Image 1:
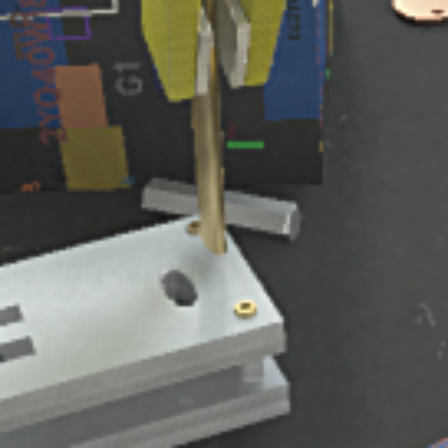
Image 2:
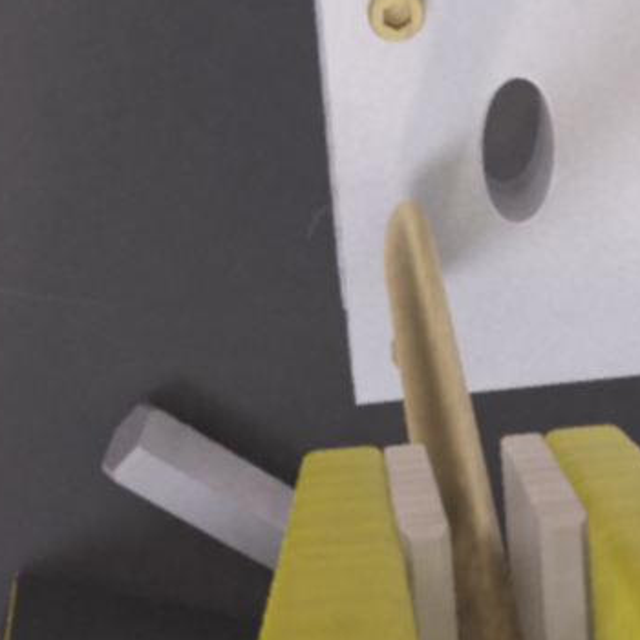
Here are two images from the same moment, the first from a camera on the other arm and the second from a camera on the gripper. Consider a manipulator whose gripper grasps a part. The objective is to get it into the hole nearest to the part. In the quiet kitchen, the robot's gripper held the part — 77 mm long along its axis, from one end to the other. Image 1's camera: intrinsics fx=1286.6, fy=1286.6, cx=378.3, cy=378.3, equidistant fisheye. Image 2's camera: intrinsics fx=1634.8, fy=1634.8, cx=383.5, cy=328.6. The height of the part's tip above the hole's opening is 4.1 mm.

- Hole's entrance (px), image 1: (179, 286)
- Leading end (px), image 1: (213, 240)
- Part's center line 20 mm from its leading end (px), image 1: (208, 157)
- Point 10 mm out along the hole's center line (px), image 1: (173, 244)
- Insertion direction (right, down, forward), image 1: [0.01, 0.76, 0.64]
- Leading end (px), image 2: (409, 263)
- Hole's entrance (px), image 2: (519, 154)
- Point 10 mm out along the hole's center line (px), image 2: (540, 215)
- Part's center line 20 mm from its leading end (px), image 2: (434, 392)
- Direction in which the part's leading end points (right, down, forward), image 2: [-0.07, -0.49, 0.87]
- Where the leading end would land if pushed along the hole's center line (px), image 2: (404, 237)
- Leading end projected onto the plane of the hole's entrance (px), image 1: (215, 257)

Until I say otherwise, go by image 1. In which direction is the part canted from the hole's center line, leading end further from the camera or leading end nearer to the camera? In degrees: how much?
4 degrees further

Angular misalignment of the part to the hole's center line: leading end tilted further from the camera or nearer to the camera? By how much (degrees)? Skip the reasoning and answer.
4 degrees further

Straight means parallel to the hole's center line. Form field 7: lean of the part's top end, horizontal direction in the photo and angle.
Right, 2°

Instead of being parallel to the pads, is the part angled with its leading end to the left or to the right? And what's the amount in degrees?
0 degrees

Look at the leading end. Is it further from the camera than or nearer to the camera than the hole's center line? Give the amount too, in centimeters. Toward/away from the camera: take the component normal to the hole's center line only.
0.88 cm further

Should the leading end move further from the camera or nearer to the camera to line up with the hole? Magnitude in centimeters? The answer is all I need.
0.88 cm nearer

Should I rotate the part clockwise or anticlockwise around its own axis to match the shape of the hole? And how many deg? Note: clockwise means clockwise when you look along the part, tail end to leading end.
1 degree anticlockwise

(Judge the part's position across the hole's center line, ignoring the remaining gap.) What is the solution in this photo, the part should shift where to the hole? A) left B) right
A

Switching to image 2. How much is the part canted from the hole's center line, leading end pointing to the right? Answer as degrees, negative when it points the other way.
0

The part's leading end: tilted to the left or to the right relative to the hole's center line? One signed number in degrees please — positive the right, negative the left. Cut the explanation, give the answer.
0
